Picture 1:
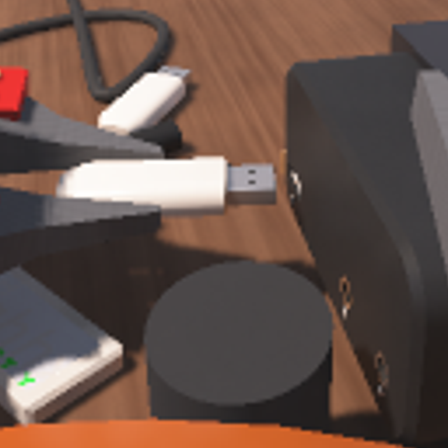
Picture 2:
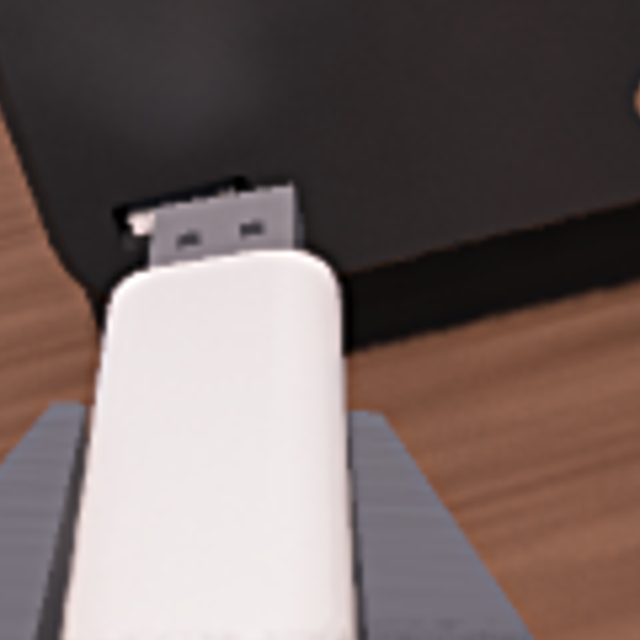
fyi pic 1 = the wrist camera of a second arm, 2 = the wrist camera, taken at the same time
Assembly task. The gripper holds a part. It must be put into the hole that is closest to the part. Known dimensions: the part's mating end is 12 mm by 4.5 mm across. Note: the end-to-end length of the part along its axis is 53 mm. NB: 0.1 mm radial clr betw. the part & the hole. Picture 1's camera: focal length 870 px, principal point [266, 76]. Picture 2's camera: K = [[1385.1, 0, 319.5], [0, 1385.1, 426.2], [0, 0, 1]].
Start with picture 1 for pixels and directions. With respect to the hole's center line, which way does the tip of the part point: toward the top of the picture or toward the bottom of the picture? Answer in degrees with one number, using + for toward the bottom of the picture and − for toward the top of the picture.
5
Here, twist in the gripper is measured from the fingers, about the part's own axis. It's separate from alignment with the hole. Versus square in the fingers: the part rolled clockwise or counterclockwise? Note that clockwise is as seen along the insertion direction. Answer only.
Counterclockwise
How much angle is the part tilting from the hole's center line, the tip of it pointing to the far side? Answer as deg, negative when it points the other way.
-8
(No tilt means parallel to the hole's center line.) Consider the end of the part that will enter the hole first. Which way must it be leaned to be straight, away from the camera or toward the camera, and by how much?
Away from the camera, 8°
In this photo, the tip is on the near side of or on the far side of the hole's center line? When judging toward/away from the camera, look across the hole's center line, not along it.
Near side
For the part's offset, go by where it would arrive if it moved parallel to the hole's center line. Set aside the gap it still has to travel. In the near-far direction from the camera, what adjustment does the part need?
Move it farther from the camera.
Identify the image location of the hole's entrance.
[294, 181]
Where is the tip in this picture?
[275, 184]
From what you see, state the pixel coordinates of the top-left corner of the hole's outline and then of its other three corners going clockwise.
[288, 161], [300, 185], [300, 202], [288, 176]
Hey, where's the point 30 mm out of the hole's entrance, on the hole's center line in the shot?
[176, 195]
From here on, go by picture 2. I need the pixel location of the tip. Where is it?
[229, 216]
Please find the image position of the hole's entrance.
[184, 213]
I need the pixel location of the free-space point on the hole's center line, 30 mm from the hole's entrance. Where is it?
[225, 433]
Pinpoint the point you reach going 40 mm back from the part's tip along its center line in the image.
[210, 574]
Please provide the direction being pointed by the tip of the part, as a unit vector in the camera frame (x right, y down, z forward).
[-0.02, -0.68, 0.73]
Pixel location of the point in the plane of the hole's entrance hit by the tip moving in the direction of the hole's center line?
[221, 180]
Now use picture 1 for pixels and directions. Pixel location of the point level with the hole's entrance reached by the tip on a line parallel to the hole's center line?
[298, 181]
